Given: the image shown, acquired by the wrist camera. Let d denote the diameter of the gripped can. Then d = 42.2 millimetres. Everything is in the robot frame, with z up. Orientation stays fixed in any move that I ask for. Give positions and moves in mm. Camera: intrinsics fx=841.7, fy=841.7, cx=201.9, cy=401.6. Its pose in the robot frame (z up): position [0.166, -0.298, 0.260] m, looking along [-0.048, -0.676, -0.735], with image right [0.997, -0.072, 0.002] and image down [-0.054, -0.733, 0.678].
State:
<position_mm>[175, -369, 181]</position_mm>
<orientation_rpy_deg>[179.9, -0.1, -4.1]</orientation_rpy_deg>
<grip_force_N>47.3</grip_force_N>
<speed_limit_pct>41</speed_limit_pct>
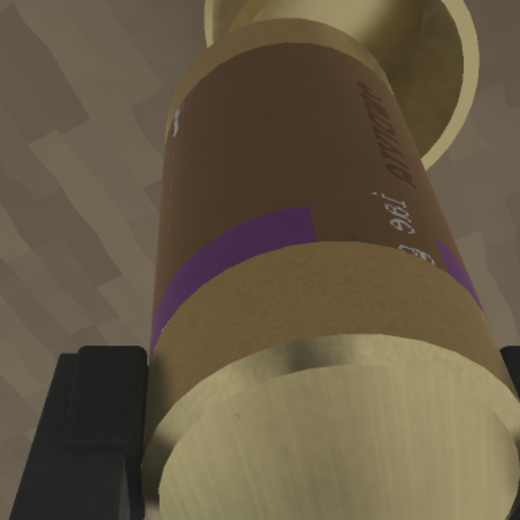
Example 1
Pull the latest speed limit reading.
41%
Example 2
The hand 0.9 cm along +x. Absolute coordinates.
[184, -369, 181]
